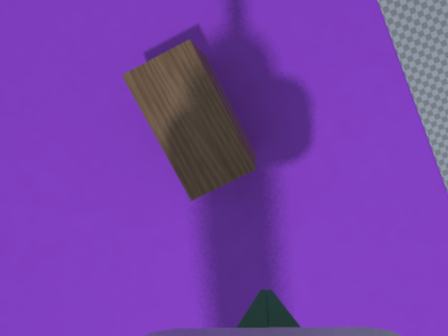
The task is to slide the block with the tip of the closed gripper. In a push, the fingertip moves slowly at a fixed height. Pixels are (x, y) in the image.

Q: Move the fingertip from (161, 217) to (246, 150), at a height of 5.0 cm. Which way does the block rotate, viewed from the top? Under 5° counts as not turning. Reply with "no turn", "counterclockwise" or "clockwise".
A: counterclockwise
